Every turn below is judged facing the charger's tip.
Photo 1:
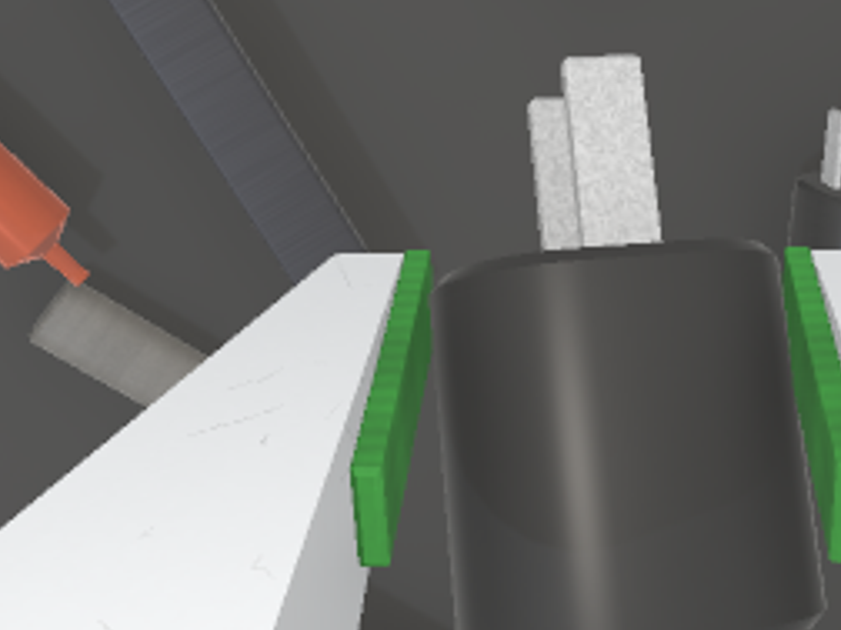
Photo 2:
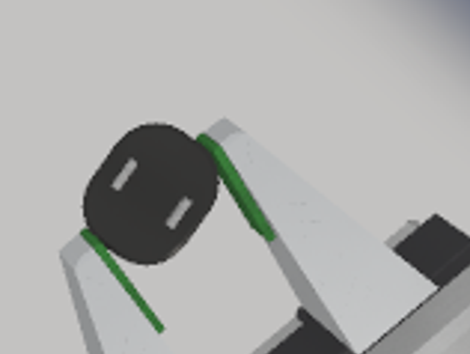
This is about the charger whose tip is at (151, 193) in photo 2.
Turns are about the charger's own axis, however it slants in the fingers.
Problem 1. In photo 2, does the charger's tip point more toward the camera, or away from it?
Toward
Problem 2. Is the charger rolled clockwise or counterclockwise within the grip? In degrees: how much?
15.4° counterclockwise
